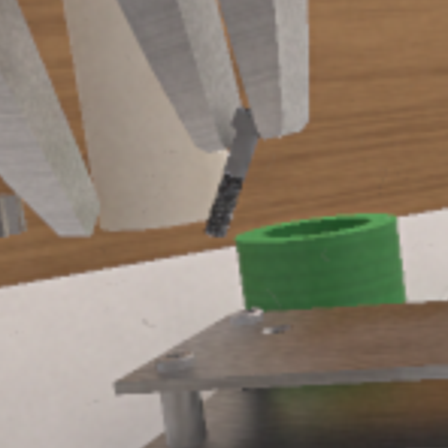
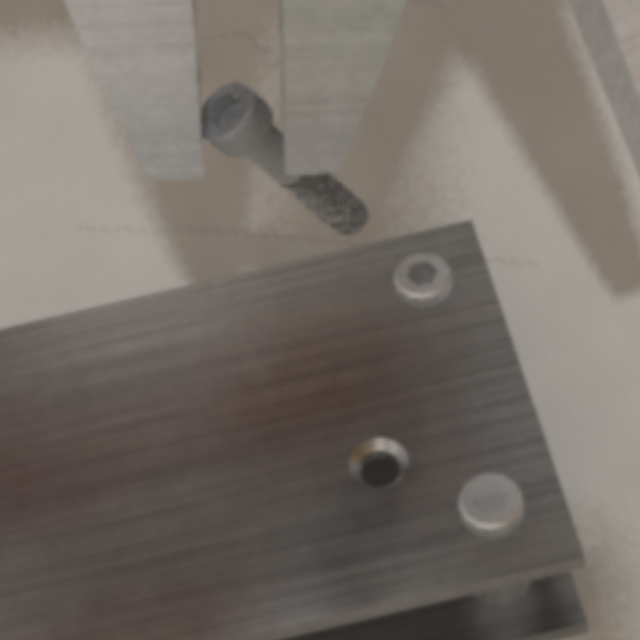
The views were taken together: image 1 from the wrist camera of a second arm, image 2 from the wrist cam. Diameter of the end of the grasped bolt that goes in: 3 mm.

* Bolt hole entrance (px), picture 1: [277, 329]
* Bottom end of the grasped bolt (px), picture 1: [214, 234]
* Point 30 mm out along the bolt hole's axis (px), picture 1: [249, 121]
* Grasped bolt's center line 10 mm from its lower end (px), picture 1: [238, 162]
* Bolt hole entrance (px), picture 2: [378, 463]
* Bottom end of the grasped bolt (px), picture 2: [352, 219]
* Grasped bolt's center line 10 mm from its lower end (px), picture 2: [279, 157]
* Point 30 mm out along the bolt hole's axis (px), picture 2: [332, 213]
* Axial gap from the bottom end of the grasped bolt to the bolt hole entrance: 16.0 mm
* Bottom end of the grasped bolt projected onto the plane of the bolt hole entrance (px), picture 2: [374, 345]
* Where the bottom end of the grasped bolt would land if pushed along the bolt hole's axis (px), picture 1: [231, 352]

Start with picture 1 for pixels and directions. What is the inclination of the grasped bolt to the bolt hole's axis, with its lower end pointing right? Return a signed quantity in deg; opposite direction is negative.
-25

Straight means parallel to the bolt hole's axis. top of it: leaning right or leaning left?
right

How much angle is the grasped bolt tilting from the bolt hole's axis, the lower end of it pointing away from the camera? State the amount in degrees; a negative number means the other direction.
9

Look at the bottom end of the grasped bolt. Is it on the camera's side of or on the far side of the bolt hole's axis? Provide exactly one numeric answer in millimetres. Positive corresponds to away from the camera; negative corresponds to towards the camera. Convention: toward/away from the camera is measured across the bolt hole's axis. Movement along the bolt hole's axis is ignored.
-8.9

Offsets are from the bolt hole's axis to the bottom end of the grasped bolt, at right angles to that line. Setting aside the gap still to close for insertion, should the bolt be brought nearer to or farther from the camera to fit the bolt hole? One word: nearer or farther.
farther
